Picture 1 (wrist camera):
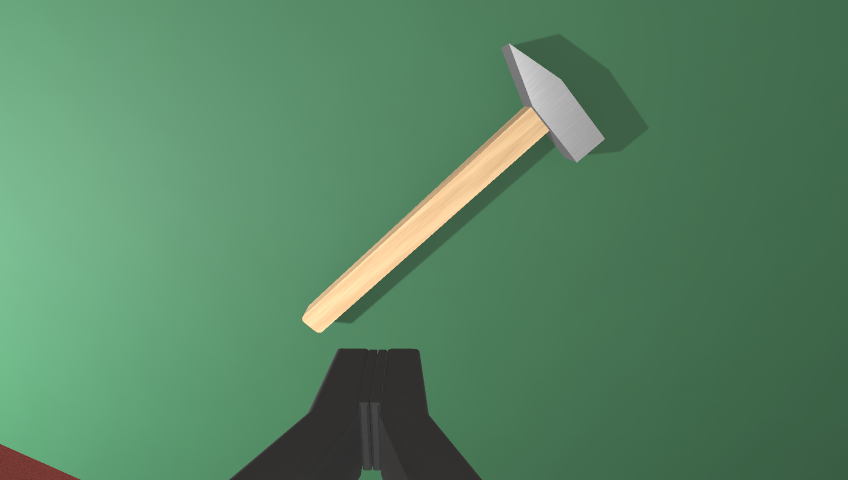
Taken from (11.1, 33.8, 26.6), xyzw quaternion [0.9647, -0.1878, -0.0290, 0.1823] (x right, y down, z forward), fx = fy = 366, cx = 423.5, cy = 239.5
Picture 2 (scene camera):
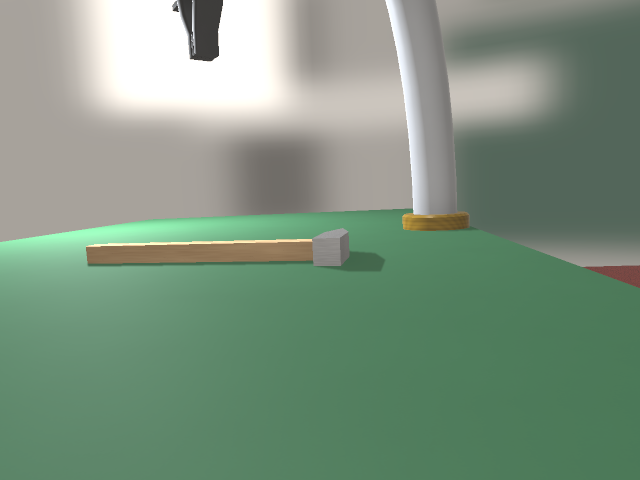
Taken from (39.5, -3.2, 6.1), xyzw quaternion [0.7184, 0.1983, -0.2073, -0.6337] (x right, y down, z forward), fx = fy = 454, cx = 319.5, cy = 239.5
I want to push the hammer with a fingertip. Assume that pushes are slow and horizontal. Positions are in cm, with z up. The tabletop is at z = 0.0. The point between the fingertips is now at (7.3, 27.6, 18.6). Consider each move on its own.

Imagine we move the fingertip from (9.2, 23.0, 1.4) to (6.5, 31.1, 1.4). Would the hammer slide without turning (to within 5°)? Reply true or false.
false

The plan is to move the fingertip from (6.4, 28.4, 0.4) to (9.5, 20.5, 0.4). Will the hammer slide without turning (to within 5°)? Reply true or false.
false

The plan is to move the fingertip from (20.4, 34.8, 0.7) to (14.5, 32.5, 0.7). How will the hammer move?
It slides, and turns counterclockwise by about 40° (seen from above).

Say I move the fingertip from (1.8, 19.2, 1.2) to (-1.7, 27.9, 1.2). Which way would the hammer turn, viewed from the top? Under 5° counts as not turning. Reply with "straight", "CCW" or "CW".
CW

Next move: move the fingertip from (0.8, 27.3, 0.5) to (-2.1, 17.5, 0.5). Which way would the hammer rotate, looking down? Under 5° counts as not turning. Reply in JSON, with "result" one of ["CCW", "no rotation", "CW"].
{"result": "CCW"}

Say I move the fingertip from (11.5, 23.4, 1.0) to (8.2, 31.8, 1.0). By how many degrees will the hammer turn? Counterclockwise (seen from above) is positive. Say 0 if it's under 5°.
-42

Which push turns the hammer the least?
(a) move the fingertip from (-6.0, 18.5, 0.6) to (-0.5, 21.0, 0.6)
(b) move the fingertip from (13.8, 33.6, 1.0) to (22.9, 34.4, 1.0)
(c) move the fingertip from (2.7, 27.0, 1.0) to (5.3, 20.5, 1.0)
(a)

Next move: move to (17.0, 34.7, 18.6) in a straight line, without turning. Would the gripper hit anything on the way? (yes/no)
no
